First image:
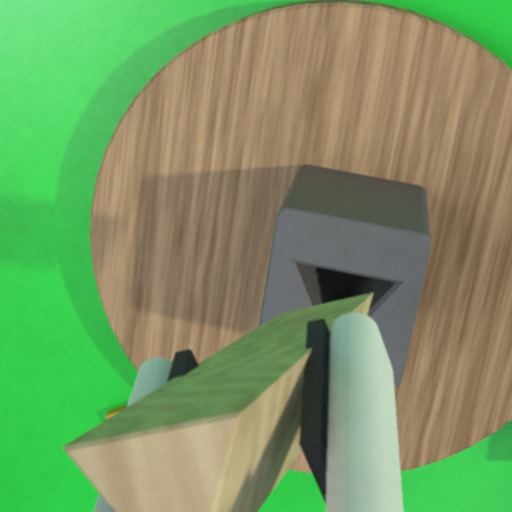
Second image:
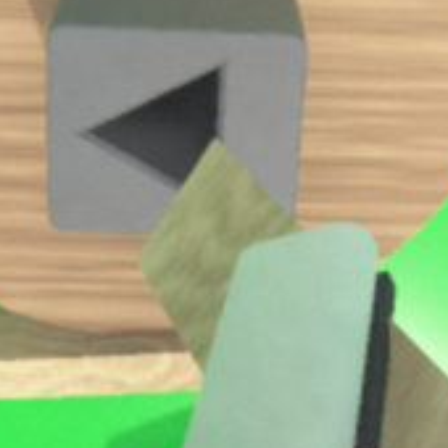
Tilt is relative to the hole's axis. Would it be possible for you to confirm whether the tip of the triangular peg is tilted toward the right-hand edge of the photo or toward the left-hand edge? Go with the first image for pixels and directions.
It is tilted toward the right-hand edge.

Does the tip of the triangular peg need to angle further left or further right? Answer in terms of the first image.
Further left

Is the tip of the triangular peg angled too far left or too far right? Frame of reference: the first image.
Too far right

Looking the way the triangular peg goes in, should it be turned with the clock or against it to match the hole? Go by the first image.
With it

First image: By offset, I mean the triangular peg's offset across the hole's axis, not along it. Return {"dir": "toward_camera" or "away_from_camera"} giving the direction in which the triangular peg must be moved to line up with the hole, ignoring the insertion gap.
{"dir": "away_from_camera"}

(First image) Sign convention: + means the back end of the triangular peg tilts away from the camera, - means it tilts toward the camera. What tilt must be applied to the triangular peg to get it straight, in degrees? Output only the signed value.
+15
